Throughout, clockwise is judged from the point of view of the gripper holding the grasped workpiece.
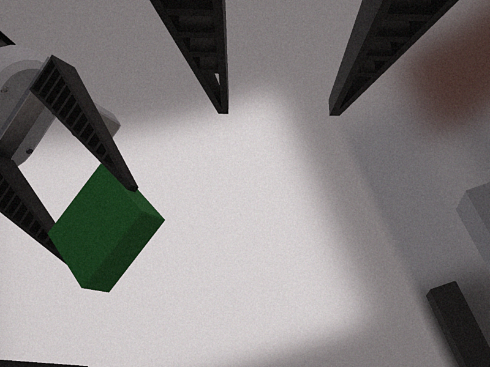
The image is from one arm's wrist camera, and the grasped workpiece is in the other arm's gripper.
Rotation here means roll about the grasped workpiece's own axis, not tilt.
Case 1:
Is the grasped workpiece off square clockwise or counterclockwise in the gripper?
Counterclockwise
